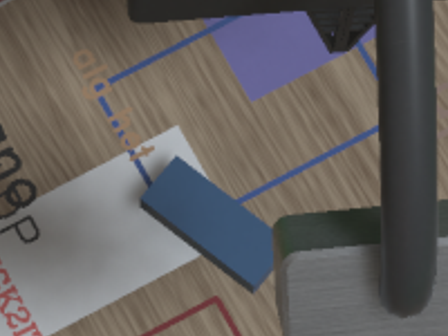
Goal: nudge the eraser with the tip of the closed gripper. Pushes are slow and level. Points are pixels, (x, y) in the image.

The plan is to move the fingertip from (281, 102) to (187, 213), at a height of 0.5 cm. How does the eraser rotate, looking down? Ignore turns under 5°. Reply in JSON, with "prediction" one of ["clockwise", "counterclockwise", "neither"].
{"prediction": "counterclockwise"}
